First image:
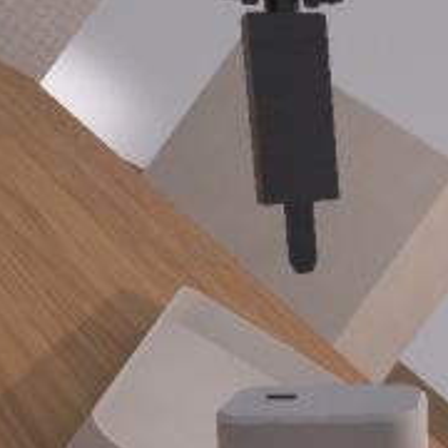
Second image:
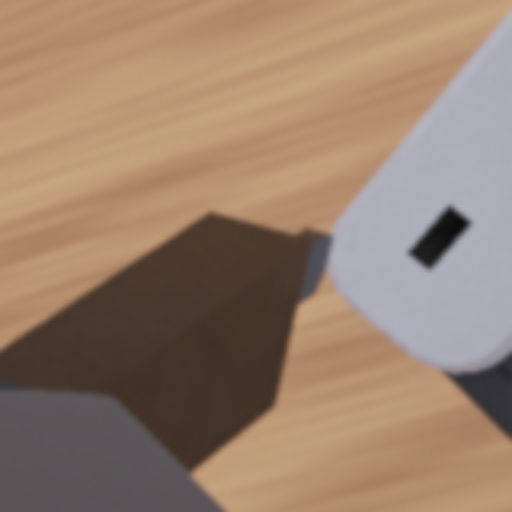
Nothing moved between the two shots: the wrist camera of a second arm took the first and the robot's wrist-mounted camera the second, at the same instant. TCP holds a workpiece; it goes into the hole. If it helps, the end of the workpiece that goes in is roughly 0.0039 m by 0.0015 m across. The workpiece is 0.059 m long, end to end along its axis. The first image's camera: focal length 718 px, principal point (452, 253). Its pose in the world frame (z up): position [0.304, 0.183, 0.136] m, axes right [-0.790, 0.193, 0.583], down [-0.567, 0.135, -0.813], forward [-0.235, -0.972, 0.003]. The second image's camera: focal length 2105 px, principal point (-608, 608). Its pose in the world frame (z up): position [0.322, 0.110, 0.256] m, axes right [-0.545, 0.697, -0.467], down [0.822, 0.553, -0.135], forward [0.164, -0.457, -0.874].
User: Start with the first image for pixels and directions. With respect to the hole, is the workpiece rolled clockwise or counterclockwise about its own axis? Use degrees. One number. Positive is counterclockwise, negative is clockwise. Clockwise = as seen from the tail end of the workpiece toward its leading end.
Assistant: 24.6

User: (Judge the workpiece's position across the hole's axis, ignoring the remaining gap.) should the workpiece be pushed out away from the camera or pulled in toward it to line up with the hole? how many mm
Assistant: pulled in toward the camera, 1.8 mm

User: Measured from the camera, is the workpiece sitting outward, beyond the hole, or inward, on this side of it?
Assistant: Outward

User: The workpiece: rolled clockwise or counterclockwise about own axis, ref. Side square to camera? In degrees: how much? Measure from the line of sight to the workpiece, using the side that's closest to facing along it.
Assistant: Hard to tell from this view: somewhere between 13.0° clockwise and 29.0° counterclockwise. A closer look or another angle would help.

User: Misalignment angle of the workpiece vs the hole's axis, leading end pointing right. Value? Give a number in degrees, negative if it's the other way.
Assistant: 2.1

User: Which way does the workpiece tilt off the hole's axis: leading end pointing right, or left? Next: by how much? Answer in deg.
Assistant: right, 2.1°

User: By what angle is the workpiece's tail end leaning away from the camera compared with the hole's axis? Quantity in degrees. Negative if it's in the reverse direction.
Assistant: -0.4

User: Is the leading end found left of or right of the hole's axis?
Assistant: right
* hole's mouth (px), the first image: (281, 397)
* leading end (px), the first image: (304, 273)
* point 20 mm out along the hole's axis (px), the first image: (274, 260)
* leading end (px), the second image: (323, 251)
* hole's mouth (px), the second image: (439, 238)
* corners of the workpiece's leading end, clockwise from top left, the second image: (320, 232), (334, 236), (326, 269), (313, 266)
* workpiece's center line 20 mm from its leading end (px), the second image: (161, 368)
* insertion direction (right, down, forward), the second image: [0.70, -0.39, 0.60]
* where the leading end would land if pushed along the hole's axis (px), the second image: (441, 173)
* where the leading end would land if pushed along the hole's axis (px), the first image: (309, 390)

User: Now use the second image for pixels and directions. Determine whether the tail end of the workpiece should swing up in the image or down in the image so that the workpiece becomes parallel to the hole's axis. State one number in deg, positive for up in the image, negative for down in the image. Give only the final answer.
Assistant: 2.2

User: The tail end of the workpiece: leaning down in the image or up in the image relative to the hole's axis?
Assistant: down
